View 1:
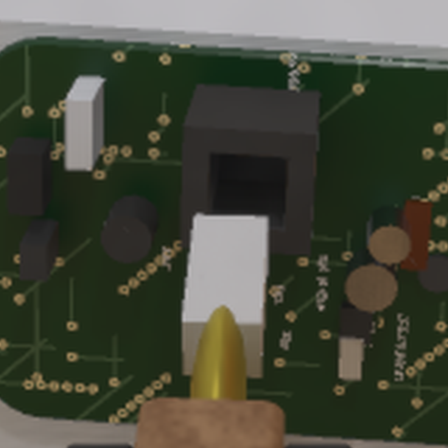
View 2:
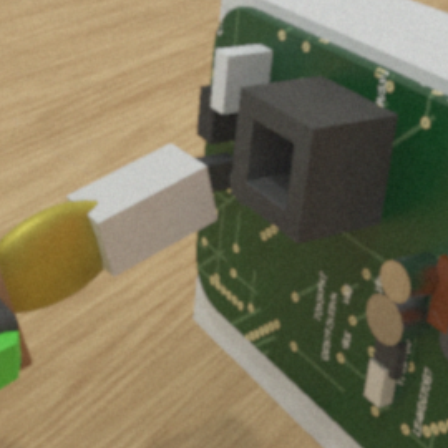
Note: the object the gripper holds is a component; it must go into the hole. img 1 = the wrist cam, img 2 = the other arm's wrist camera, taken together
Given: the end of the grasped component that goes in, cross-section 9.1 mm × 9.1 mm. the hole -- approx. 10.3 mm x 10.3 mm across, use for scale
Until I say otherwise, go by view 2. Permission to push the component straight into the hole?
No. Swing the component's rear end 16° up in the image and 6° towards the camera, pivoting on its tip. Shift the component 0.0014 m towards the camera. Then guide it straight in.
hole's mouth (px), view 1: x=247, y=191
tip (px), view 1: x=231, y=240
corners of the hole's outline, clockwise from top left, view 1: x=210, y=153, x=287, y=158, x=284, y=229, x=207, y=224
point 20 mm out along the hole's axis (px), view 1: x=233, y=264
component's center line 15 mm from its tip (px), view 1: x=223, y=333
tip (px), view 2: x=194, y=180
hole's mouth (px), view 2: x=268, y=163
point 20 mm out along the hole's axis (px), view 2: x=149, y=185
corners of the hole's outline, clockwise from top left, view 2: x=252, y=118, x=293, y=144, x=285, y=209, x=245, y=181
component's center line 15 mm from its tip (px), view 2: x=105, y=228
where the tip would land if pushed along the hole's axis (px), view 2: x=263, y=167
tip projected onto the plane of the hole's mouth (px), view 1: x=239, y=198
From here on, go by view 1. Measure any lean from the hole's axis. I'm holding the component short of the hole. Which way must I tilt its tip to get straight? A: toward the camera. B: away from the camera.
B
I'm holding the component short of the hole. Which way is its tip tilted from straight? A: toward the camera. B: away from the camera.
A
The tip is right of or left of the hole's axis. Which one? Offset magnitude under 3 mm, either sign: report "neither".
neither
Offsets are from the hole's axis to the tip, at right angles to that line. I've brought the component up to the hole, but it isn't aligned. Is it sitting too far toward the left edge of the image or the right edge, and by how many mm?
The left edge, 0.8 mm
